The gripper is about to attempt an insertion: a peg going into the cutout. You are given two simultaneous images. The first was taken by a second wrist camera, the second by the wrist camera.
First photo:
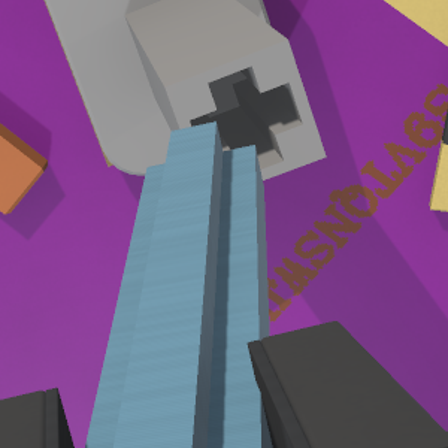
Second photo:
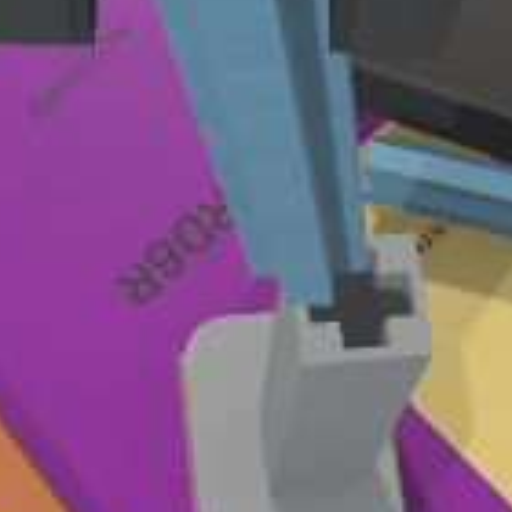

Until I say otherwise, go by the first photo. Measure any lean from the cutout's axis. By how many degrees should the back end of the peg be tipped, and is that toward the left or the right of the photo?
9°, toward the right.
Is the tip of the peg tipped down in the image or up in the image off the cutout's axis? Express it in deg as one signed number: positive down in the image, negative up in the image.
-5
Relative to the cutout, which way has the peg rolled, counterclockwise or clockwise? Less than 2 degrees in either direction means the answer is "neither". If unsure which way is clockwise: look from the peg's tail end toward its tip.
clockwise
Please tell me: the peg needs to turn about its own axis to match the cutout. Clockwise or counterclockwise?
counterclockwise
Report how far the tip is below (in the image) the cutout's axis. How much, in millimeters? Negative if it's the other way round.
3.7
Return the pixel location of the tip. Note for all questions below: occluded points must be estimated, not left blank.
(205, 174)
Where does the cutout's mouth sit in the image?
(246, 122)
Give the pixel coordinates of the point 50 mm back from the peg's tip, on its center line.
(190, 335)
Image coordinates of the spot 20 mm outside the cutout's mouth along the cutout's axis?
(270, 153)
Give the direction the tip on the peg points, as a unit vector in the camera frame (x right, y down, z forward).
[0.20, -0.40, 0.89]
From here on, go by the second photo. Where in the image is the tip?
(309, 254)
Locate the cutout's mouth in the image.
(359, 297)
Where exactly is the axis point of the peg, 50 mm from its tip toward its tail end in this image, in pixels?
(262, 41)
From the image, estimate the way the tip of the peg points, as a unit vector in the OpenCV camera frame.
[0.11, 0.23, 0.97]
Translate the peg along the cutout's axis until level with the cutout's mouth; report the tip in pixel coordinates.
(298, 304)
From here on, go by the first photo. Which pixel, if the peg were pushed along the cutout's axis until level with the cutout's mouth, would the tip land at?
(190, 145)
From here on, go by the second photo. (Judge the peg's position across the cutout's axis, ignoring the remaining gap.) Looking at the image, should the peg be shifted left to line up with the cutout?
No
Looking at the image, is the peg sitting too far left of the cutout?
Yes
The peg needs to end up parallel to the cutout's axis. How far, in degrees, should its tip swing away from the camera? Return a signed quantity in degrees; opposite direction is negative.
-5
